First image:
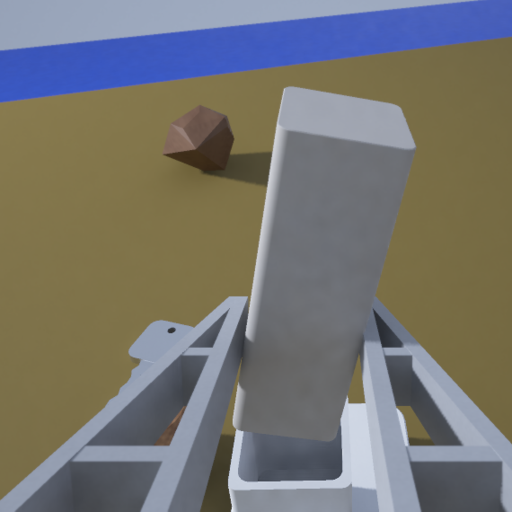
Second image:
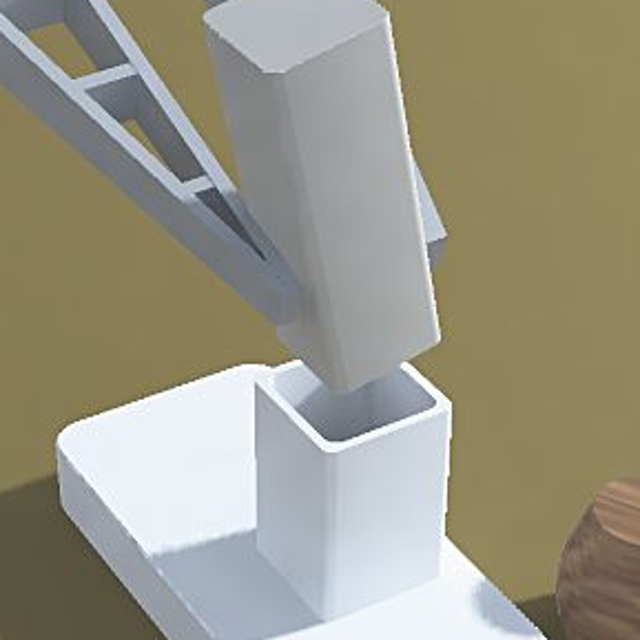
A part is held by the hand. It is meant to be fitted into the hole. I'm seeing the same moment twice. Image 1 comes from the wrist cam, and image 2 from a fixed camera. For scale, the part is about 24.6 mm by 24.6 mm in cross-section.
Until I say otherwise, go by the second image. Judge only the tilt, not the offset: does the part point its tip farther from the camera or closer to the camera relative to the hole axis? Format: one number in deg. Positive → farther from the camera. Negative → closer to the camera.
+8
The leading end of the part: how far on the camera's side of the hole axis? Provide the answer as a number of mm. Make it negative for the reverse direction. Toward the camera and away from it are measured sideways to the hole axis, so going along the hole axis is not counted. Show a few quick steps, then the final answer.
The second image: tip at (358, 336), hole at (352, 391)
The first image: tip at (287, 394), hole at (292, 434)
Let g be the gap along the axis, d the offset away from the second image's camera, and s the offset to the right in the second image
s ≈ 0.9 mm
In the second image it looks 10.7 mm out along the axis: 0.8 g + 0.6 d = 10.7
In the first image it looks 9.2 mm out along the axis: 0.61 g - 0.6 d + 0.51 s = 9.2
Solving: g = 13.8 mm, d = -0.6 mm
So: +0.6
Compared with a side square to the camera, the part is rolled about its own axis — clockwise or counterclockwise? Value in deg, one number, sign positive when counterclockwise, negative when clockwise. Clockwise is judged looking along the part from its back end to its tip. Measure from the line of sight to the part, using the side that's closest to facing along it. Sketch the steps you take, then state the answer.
Across its tip, its midline runs from (305, 365) to (410, 307)
Square to the camera, that would run from (296, 348) to (420, 324)
So it's rolled about 25° counterclockwise
So: +25
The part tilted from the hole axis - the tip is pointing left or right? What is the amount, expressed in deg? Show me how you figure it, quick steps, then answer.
Tip at (358, 336)
50 mm back along its center line: (317, 131)
If it were straight, that would be at (363, 109)
The difference has a component of 45.3 px left
At about 5.62 px/mm, that's 45.3 / 5.62 = 8.1 mm
Its back end leans asin(8.1 / 50) = 9° that way, so its tip points right
So: 9 degrees right
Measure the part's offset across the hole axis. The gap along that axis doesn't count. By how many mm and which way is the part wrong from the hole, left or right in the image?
0.9 mm right
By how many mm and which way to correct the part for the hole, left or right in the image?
0.9 mm left
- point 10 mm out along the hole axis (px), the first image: (290, 407)
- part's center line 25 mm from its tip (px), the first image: (303, 317)
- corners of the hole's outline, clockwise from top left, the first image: (248, 395), (340, 393), (343, 479), (236, 482)
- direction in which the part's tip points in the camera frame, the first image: [-0.18, 0.88, 0.45]
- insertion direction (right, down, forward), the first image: [0.03, 0.88, 0.48]
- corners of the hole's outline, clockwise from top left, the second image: (263, 378), (371, 340), (442, 404), (331, 446)
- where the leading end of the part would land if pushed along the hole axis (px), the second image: (356, 392)
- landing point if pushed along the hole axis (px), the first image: (290, 431)
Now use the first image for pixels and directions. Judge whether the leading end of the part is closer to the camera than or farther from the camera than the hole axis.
farther
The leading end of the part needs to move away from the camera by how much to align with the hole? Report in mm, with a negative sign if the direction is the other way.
-1.0
